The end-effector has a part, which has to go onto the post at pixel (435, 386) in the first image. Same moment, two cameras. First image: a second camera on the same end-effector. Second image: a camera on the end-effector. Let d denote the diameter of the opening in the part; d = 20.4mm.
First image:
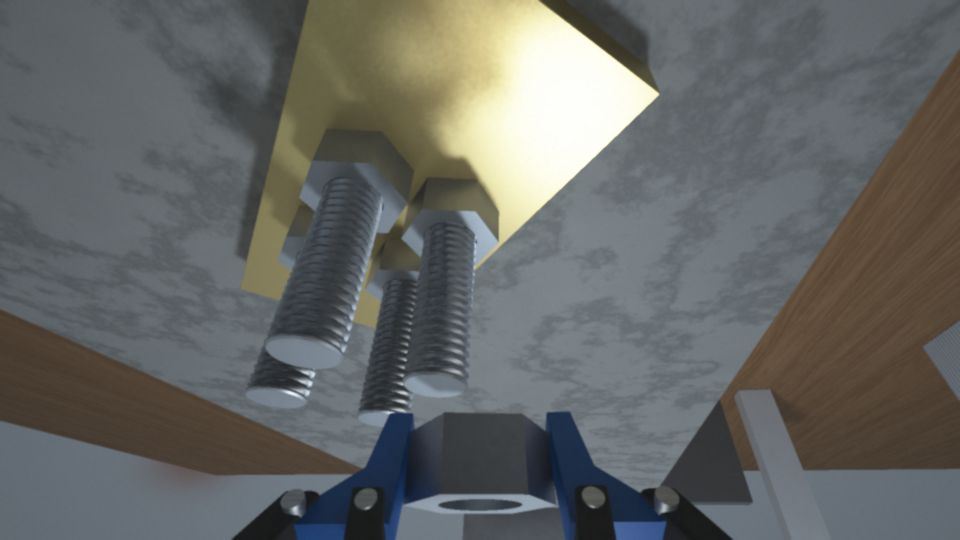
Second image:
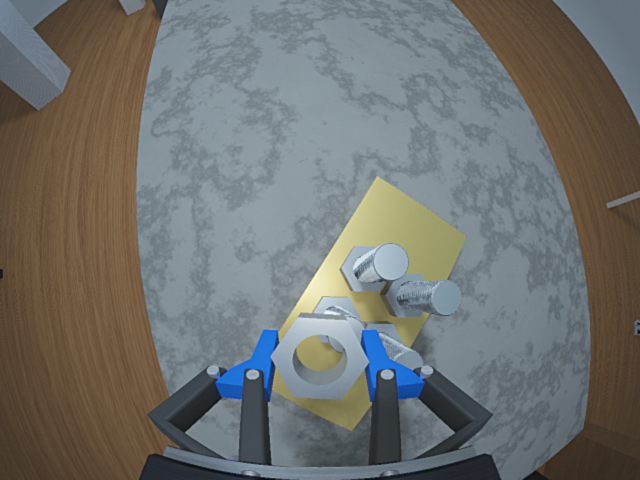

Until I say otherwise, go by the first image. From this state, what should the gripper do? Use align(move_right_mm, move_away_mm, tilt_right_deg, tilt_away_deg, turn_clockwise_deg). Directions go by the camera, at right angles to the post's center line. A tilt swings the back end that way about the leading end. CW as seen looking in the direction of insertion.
align(-13.3, 4.6, -2, 1, 0)

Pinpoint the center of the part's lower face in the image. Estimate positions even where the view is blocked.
(479, 431)

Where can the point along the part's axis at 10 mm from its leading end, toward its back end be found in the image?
(480, 473)

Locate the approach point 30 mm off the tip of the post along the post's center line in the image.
(422, 504)

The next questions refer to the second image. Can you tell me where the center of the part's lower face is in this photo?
(319, 349)

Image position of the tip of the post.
(347, 335)

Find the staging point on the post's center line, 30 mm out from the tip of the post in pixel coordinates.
(358, 350)

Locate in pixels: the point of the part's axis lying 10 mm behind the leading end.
(319, 355)

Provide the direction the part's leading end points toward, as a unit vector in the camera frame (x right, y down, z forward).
[0.00, 0.16, 0.99]

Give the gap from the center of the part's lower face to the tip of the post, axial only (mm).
13.2

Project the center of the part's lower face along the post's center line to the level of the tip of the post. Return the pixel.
(318, 342)

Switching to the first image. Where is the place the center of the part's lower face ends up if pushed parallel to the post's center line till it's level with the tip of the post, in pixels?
(481, 383)

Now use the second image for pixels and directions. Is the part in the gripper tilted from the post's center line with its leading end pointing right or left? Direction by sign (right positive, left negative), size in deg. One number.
2

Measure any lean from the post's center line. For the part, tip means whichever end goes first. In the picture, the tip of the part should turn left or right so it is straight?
left
